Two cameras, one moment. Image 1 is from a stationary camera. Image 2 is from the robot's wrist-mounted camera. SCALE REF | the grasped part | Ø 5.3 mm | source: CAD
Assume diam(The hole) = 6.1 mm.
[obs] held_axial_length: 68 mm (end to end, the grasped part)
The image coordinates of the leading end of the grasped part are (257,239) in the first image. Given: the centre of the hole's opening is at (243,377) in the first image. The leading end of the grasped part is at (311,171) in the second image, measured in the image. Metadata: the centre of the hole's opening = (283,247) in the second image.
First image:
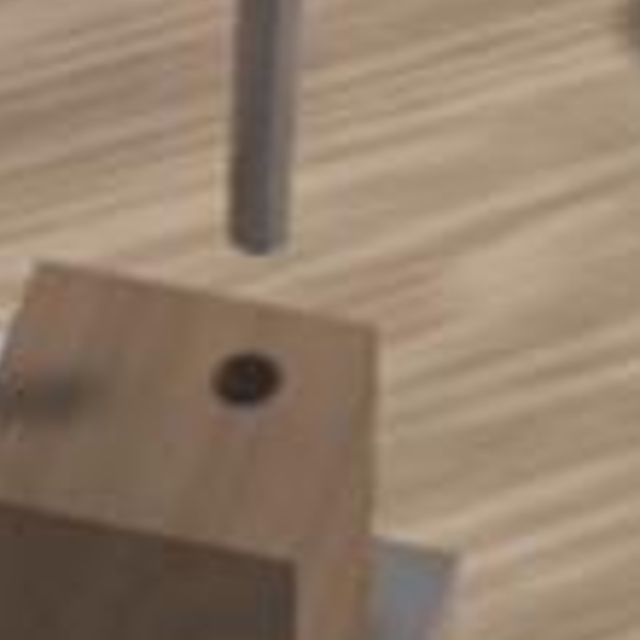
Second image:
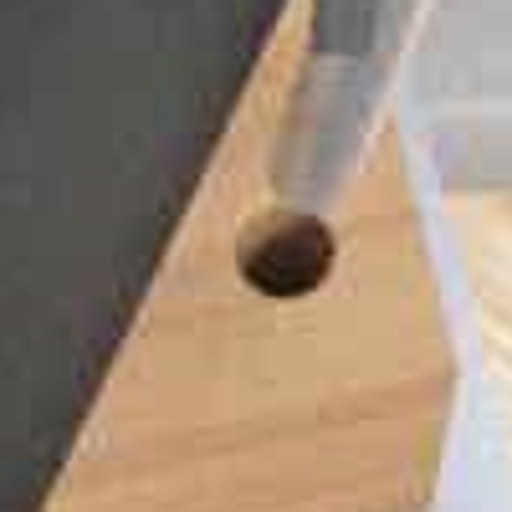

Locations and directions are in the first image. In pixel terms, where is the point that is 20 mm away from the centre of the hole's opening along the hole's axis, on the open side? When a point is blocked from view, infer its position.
(240,199)
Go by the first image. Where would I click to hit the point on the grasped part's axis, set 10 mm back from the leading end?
(262,134)
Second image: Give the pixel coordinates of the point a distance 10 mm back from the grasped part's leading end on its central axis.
(337,102)
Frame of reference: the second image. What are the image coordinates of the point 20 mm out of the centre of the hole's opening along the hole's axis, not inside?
(285,126)
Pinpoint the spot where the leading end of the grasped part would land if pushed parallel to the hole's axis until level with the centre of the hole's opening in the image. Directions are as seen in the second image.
(307,257)
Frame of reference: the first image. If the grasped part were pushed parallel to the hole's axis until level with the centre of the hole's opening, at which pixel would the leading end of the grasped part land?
(258,368)
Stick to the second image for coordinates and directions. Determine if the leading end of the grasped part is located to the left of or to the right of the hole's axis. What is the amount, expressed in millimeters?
2 mm right
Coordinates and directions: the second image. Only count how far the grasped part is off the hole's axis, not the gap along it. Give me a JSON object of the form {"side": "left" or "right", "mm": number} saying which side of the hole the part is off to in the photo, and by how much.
{"side": "right", "mm": 2}
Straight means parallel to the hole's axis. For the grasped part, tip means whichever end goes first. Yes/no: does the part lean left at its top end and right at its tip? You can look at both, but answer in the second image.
no
